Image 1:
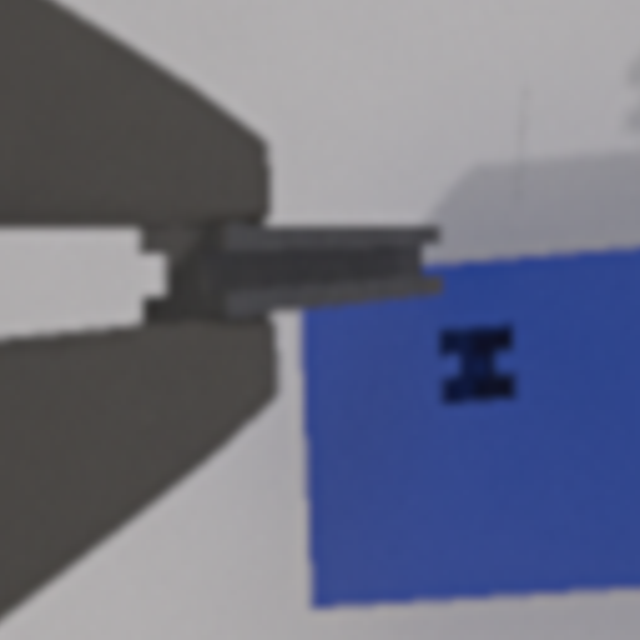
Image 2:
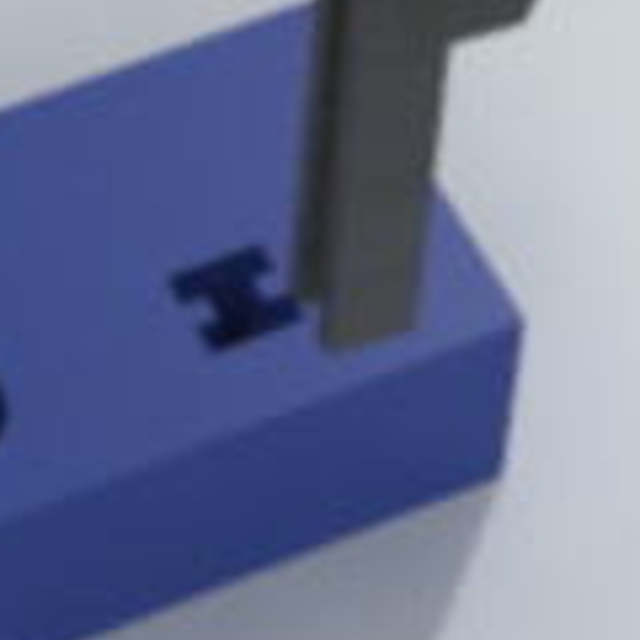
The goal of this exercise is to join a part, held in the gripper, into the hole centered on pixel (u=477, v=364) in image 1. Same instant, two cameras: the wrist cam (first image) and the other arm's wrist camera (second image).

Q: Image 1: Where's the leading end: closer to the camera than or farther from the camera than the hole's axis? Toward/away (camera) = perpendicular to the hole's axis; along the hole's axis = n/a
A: farther
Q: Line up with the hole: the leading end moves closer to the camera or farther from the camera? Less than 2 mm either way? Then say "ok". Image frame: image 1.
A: closer
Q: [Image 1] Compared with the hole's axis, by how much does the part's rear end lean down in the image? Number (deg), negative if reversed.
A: +6
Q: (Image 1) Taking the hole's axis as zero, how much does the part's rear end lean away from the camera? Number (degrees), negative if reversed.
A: +3
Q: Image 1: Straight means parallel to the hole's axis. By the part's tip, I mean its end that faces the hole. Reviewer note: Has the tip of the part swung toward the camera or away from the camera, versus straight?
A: The tip has swung 3° toward the camera.
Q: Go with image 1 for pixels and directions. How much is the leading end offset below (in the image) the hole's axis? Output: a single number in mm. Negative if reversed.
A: -9.8
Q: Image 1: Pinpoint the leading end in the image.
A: (409, 261)
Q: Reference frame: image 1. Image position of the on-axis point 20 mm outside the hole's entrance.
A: (424, 361)
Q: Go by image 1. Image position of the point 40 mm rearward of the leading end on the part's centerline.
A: (236, 270)
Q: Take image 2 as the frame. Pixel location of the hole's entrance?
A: (235, 298)
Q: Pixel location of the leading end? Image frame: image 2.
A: (351, 310)
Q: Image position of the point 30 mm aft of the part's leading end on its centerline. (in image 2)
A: (381, 29)
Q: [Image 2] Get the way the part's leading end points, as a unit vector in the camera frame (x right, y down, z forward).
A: [-0.06, 0.69, 0.72]
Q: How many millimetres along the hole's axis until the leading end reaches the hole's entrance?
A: 9.6 mm
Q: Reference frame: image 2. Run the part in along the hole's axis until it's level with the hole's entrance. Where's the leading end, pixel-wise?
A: (345, 383)
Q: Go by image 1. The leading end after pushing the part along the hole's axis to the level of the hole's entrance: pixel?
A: (435, 267)
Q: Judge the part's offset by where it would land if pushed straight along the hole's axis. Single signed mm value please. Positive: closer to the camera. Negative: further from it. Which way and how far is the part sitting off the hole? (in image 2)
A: 7.5
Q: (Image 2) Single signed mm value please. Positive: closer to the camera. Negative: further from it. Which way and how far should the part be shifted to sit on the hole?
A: -7.5
